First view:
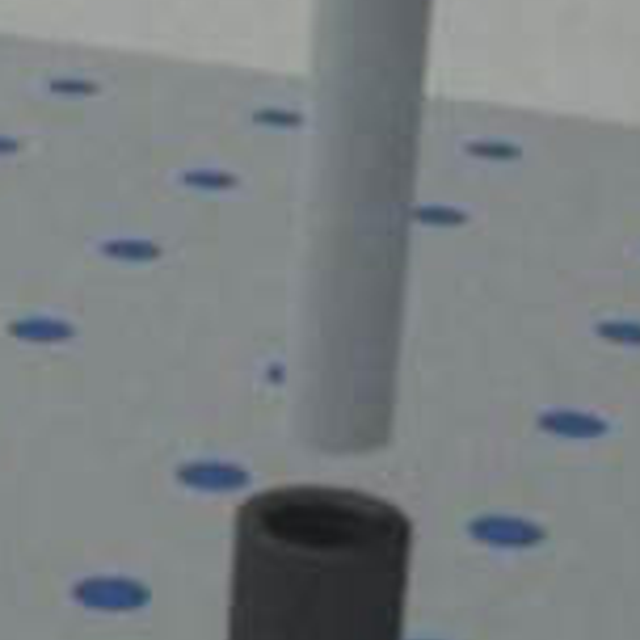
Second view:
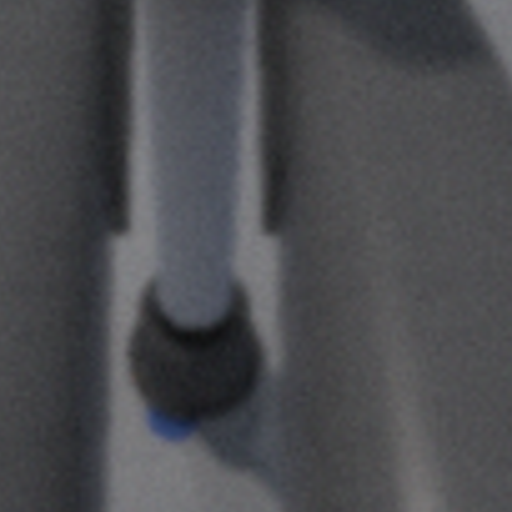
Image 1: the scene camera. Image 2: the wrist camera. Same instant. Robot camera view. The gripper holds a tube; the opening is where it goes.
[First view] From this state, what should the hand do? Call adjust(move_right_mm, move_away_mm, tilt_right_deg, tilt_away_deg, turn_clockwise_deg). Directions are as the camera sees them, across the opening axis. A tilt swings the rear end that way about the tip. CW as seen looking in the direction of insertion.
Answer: adjust(-0.3, 0.3, 0, 0, 0)
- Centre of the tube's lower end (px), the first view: [335, 432]
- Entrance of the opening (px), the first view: [324, 520]
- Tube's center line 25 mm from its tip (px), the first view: [365, 89]
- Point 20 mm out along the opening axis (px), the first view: [346, 256]
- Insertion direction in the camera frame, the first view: [-0.04, 0.92, 0.40]
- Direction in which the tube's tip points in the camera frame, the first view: [-0.04, 0.92, 0.40]
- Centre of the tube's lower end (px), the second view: [195, 293]
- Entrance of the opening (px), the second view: [194, 310]
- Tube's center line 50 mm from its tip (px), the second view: [195, 80]
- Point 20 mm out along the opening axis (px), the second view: [194, 246]
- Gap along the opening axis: 7.0 mm
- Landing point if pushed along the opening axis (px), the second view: [195, 313]
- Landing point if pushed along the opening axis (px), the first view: [327, 523]
